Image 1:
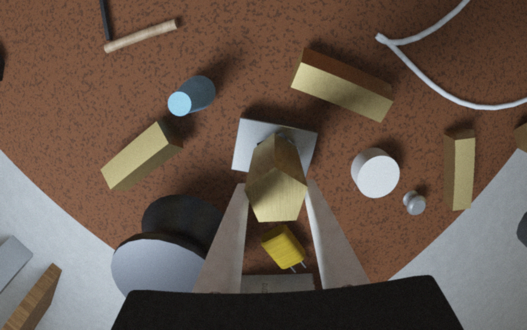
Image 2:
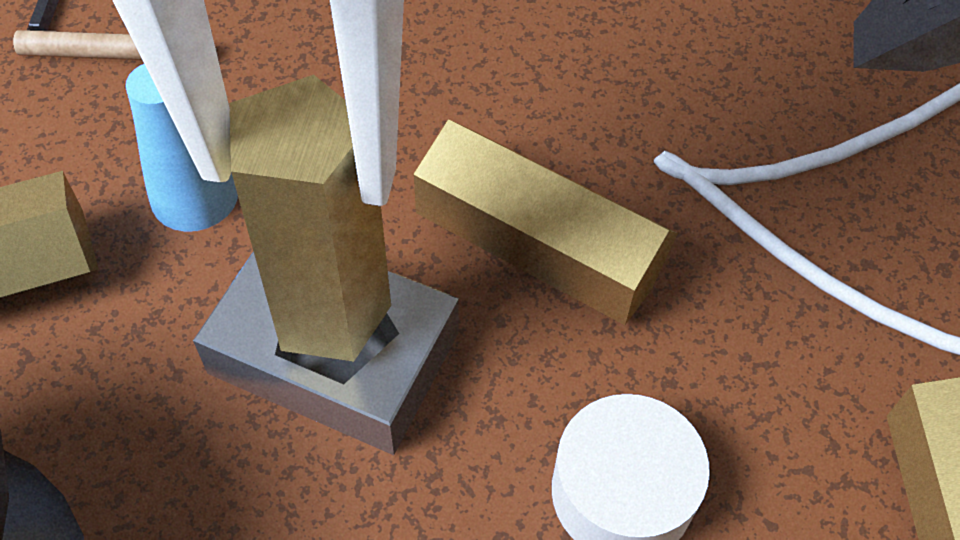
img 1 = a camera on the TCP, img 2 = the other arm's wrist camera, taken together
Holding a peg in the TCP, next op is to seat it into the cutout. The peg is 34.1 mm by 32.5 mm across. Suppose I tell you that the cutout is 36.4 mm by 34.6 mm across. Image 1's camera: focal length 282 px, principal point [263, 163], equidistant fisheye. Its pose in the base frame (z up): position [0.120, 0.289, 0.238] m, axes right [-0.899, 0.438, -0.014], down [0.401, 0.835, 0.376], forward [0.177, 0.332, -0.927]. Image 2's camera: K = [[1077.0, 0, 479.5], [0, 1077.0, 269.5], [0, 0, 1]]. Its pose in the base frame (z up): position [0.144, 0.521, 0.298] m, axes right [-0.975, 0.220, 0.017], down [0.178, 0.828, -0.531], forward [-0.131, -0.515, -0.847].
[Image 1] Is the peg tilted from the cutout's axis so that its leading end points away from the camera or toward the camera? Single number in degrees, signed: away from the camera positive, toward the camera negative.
3
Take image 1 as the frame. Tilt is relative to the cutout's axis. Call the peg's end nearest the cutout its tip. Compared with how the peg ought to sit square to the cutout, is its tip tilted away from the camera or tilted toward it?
Away from the camera
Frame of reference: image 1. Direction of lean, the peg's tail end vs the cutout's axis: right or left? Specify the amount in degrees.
1° left
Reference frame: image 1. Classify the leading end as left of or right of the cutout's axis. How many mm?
1.4 mm left
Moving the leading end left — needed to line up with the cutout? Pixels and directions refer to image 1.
No
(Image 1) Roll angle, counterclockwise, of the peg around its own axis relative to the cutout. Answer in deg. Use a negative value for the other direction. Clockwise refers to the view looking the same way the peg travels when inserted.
15
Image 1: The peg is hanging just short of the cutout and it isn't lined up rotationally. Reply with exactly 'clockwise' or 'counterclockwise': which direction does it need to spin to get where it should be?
clockwise
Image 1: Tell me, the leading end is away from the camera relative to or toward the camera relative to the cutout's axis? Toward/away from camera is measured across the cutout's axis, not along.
Toward
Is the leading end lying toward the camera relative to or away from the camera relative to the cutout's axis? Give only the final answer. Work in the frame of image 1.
Toward
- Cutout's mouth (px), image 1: [277, 154]
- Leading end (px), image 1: [275, 154]
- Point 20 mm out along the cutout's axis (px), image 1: [278, 163]
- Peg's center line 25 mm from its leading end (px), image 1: [275, 164]
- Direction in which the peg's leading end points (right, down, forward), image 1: [0.03, -0.33, 0.94]
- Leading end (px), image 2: [329, 313]
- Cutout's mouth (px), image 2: [334, 326]
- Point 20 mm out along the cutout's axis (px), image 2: [327, 291]
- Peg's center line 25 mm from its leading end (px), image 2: [320, 263]
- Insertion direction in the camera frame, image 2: [-0.02, 0.53, 0.85]
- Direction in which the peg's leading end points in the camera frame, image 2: [-0.01, 0.57, 0.82]
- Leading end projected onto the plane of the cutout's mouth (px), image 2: [331, 320]
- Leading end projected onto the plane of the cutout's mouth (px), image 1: [275, 152]
